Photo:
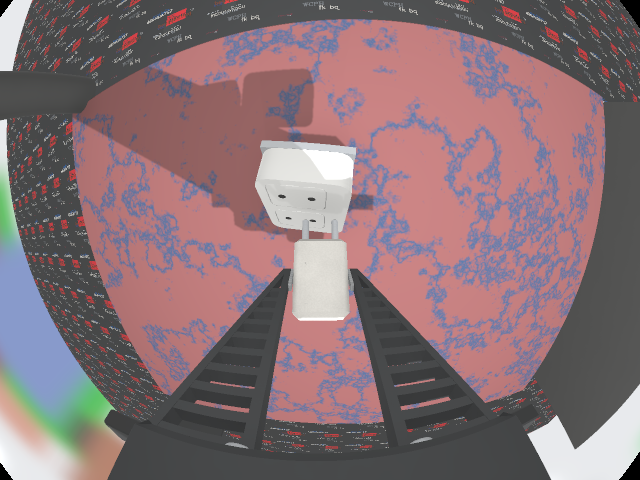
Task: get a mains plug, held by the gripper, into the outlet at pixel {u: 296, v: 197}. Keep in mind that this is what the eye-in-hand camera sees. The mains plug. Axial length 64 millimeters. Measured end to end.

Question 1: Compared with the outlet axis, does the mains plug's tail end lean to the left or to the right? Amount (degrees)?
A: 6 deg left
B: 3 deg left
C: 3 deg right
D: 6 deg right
D
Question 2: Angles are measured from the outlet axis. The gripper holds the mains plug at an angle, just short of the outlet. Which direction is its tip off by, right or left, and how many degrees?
Left, 6 degrees
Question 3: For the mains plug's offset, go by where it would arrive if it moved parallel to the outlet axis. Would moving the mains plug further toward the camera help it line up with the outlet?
Yes
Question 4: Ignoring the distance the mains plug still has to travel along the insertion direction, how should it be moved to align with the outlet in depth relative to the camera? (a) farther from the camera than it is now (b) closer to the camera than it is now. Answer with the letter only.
b
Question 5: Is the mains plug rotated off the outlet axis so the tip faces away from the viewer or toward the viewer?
Away
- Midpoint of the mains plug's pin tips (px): (320, 220)
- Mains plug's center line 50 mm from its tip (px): (320, 295)
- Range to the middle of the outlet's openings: 15.3 cm
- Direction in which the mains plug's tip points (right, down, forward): [0.00, -0.90, 0.44]
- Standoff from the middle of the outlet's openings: 9 mm
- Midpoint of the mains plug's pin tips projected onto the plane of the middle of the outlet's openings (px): (321, 209)
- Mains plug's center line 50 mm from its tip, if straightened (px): (310, 296)
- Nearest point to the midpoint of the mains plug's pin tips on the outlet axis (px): (294, 210)
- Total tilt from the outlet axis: 11 deg
